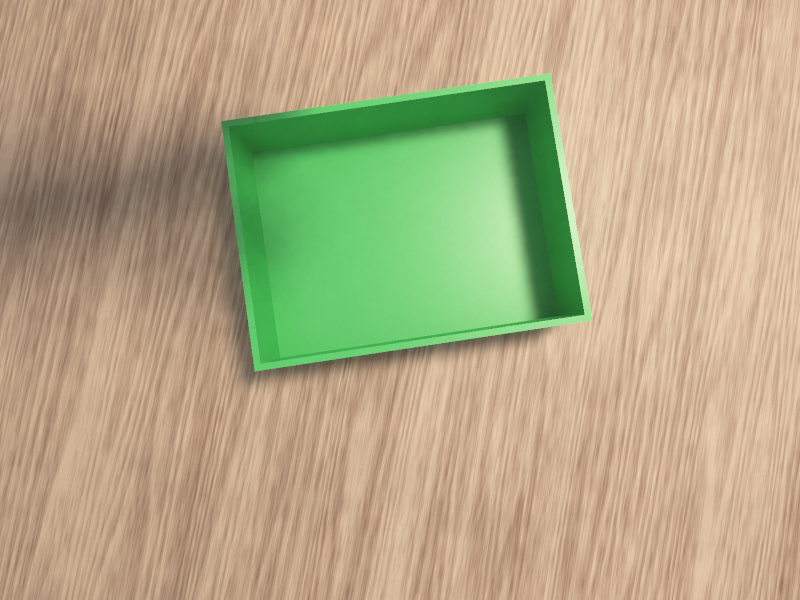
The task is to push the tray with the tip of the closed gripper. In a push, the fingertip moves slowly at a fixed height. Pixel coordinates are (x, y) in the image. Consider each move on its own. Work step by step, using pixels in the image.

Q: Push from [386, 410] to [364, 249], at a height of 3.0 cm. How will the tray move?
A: Center of mass: [404, 230]
Looking along the push, its line passes 2.7 cm left of the center of mass.
Pushing on the left turns it clockwise.
Answer: It slides, and turns clockwise by about 20° (seen from above).

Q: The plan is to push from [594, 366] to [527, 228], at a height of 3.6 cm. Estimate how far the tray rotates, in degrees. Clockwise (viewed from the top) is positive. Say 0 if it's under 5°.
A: Center of mass: [404, 230]
Looking along the push, its line passes 6.8 cm right of the center of mass.
Pushing on the right turns it counterclockwise.
Answer: -25

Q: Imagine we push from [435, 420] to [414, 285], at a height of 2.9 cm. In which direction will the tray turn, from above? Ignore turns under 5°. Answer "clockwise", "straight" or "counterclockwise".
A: Center of mass: [404, 230]
Looking along the push, its line passes 0.1 cm right of the center of mass.
That leaves almost no lever to turn it.
Answer: straight

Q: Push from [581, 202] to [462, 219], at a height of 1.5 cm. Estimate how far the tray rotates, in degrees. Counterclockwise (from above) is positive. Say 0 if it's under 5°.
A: Center of mass: [404, 230]
Looking along the push, its line passes 0.2 cm right of the center of mass.
That leaves almost no lever to turn it.
Answer: 0

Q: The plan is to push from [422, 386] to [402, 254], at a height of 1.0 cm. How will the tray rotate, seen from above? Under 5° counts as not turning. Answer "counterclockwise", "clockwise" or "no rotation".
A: Center of mass: [404, 230]
Looking along the push, its line passes 0.3 cm left of the center of mass.
That leaves almost no lever to turn it.
Answer: no rotation
